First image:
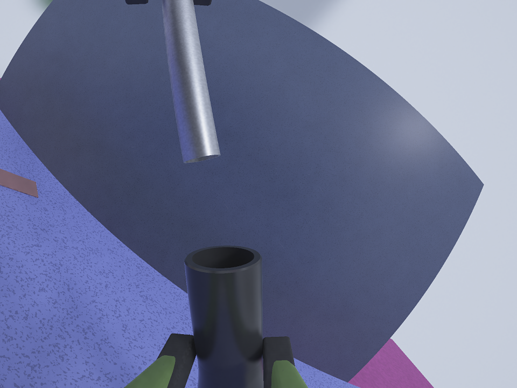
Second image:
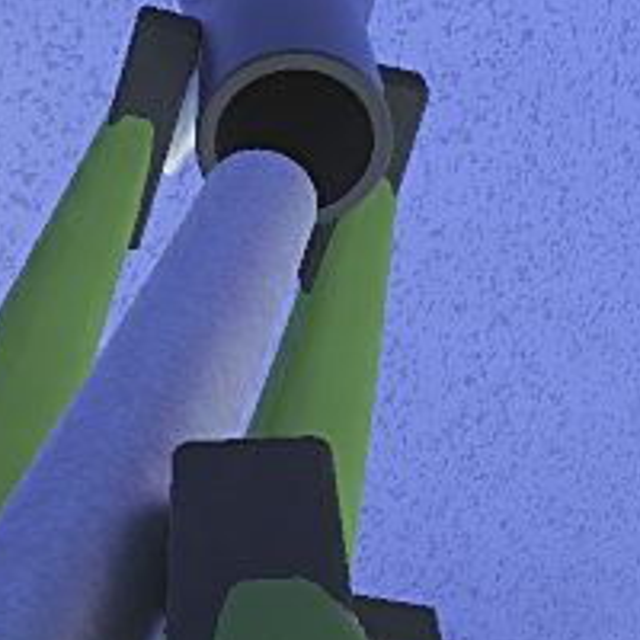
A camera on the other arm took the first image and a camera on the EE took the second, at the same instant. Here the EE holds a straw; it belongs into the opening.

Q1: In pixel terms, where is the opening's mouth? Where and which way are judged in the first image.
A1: [223, 256]

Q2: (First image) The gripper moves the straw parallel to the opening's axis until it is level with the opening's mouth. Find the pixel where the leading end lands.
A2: [206, 252]

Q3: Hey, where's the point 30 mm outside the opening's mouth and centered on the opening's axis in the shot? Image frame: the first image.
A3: [218, 129]

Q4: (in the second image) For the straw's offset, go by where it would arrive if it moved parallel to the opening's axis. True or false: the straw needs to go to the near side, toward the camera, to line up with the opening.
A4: False

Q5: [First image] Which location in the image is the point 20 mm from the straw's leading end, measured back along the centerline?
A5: [188, 83]

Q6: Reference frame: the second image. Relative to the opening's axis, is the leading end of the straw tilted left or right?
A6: right

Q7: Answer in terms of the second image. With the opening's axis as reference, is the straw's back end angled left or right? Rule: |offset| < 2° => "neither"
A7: left

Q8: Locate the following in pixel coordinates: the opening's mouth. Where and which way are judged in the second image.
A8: [294, 142]

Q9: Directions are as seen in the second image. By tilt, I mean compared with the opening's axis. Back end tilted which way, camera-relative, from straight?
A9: Toward the camera.

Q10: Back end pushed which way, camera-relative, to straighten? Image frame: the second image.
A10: Away from the camera.

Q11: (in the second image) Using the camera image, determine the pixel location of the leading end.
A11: [259, 203]

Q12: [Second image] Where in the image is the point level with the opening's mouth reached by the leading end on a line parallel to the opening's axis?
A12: [255, 101]

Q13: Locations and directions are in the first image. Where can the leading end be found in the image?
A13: [202, 158]

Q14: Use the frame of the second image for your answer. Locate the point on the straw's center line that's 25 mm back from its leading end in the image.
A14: [200, 327]

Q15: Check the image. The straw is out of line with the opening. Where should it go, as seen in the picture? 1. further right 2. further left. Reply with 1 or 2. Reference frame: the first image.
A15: 1
